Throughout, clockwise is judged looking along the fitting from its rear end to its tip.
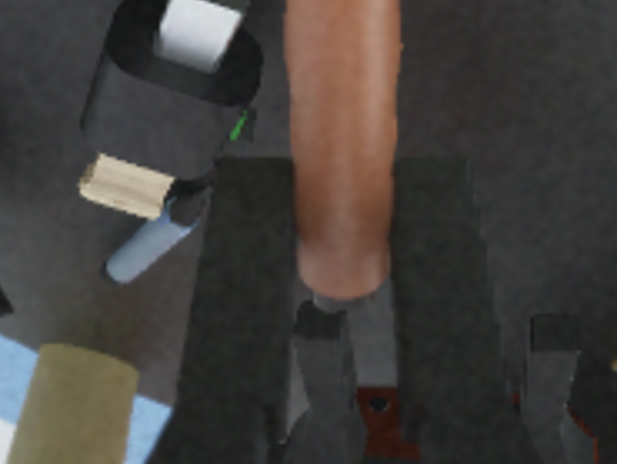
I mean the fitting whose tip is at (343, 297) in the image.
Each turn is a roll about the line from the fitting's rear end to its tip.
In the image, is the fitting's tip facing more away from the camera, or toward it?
Away
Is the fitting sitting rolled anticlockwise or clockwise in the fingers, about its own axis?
Anticlockwise
